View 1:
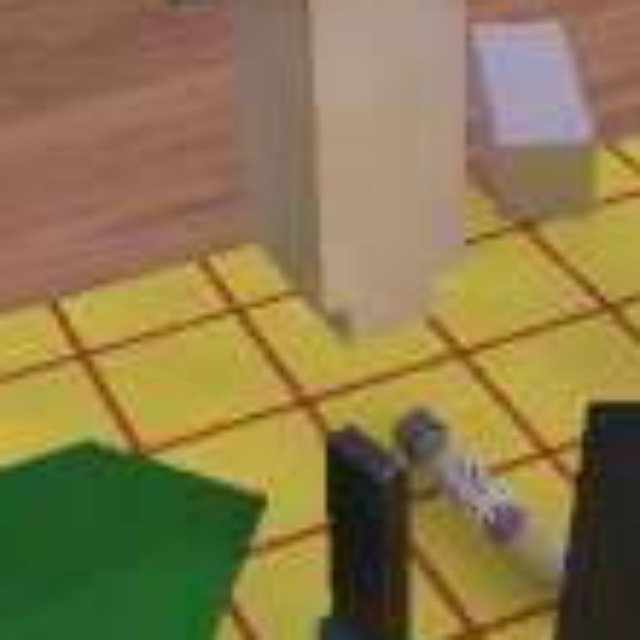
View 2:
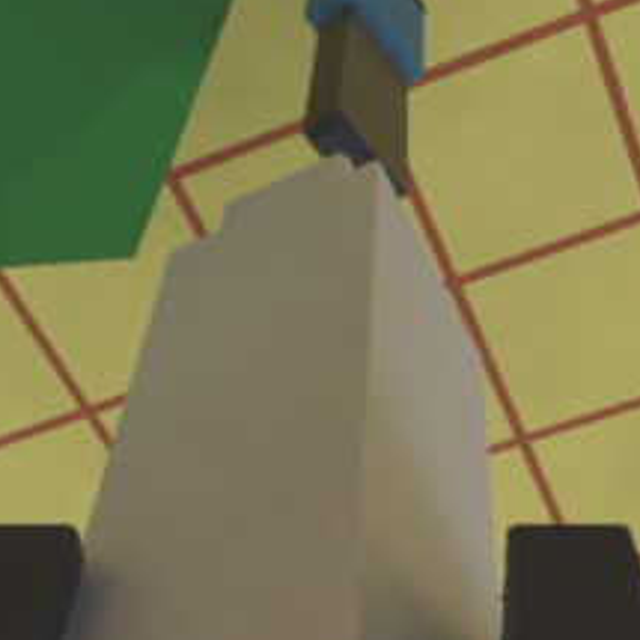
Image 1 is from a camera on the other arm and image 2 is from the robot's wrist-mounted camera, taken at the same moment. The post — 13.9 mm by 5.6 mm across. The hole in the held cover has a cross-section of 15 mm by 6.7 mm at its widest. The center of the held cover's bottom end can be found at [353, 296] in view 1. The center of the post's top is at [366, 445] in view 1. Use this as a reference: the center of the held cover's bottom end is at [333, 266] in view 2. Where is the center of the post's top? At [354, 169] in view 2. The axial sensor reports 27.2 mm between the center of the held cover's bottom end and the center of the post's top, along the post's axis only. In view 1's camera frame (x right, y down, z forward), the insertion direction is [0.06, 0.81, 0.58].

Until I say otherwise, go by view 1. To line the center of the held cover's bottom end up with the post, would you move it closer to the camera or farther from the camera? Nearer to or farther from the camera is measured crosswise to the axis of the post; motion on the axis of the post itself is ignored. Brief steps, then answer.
View 1: leading end at [353, 296], post at [366, 445]
View 2: leading end at [333, 266], post at [354, 169]
Let g be the gap along the axis, d the offset away from view 1's camera, and s the offset to the right in view 1
s ≈ -1.4 mm
In view 1 it looks 21.8 mm out along the axis: 0.76 g + 0.65 d = 21.8
In view 2 it looks 10.0 mm out along the axis: 0.42 g - 0.91 d - 0.04 s = 10.0
Solving: g = 27.3 mm, d = 1.7 mm
Answer: closer
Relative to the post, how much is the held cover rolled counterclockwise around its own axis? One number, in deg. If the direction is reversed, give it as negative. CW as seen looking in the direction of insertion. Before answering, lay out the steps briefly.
Across its leading end, its midline runs from [311, 310] to [394, 282]
Matched to the post, that would run from [316, 314] to [389, 278]
So it's rolled about 11° clockwise
Answer: -11
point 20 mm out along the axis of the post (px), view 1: [363, 341]
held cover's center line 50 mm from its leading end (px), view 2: [301, 590]
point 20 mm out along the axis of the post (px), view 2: [348, 248]
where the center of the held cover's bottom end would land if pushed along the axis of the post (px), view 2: [343, 156]
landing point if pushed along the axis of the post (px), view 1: [357, 438]
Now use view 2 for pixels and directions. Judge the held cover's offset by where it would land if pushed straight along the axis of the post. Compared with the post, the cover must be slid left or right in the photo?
Right
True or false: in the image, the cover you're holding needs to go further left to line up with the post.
False
